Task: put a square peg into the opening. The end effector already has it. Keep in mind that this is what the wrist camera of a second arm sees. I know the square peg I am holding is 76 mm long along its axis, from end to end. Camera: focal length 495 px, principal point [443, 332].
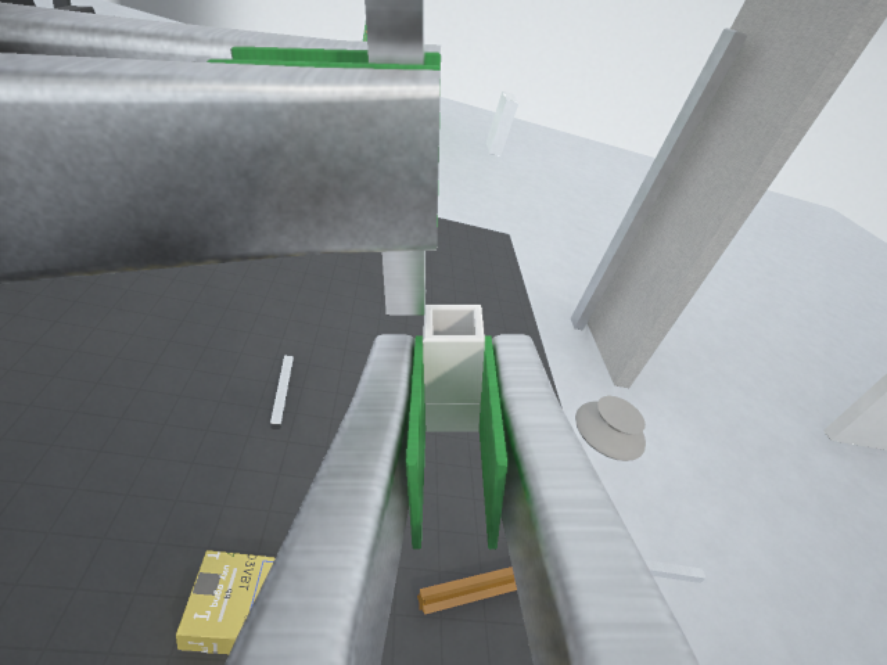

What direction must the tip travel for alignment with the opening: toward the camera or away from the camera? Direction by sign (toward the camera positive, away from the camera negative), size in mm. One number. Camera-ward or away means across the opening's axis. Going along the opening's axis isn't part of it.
2.6
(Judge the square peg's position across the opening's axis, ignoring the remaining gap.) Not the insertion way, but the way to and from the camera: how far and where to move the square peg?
2.6 mm closer to the camera
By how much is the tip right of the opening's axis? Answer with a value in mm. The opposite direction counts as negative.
-9.1
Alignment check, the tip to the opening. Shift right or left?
Right
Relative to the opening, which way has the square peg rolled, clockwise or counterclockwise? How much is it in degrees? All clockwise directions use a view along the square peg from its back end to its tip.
0.0 deg
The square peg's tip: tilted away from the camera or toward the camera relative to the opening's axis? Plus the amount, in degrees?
Away, 1.7 deg
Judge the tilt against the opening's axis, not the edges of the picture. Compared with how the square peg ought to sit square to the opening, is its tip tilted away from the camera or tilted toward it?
Away from the camera
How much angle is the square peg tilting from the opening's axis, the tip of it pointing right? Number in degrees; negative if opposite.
-1.1
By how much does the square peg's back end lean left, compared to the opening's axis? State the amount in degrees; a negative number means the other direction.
-1.1
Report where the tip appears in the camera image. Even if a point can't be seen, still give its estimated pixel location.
[406, 305]
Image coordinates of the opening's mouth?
[453, 320]
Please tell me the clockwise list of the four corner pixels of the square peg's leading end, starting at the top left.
[392, 295], [423, 296], [422, 315], [389, 315]
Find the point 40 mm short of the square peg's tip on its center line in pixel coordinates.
[399, 84]
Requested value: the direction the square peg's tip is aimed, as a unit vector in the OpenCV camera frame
[-0.02, 0.76, 0.65]
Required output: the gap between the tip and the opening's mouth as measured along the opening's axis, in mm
2.1 mm
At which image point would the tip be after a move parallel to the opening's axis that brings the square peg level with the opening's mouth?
[407, 314]
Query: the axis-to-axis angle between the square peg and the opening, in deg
2.0 deg
